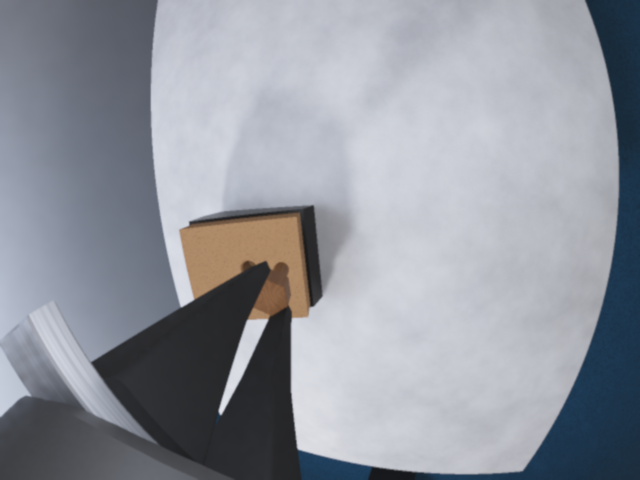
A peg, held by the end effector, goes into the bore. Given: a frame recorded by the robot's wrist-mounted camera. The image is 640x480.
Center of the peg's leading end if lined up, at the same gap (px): [241, 277]
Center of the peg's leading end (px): [281, 269]
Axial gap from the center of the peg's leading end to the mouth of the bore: 20.6 mm
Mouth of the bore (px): [249, 268]
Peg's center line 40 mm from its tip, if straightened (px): [270, 293]
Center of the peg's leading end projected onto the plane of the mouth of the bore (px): [285, 260]
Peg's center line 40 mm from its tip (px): [270, 293]
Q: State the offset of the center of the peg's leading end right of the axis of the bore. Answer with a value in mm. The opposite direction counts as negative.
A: 29.0
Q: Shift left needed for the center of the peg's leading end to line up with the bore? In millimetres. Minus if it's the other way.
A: 29.0
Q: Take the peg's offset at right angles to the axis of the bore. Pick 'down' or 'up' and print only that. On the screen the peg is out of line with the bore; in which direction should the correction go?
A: down
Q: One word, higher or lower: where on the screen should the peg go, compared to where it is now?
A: lower
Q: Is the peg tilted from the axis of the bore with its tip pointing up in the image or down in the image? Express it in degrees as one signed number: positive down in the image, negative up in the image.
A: 0
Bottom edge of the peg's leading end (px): [281, 276]
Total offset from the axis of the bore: 29.8 mm
